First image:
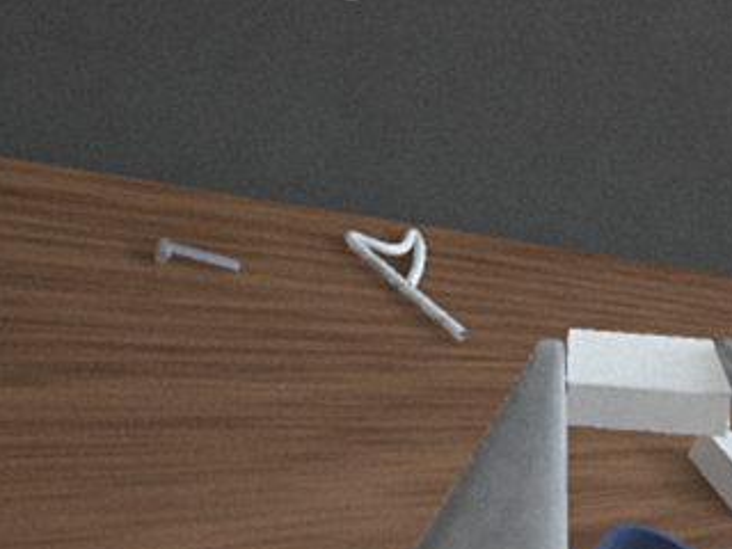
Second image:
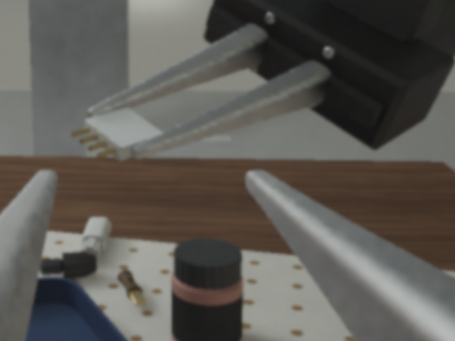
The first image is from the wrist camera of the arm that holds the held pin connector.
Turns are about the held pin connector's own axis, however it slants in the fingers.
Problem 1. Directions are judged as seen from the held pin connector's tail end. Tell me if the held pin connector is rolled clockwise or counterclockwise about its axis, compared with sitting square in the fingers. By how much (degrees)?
Clockwise, 4°

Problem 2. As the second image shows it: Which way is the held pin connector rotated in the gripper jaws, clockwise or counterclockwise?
Counterclockwise
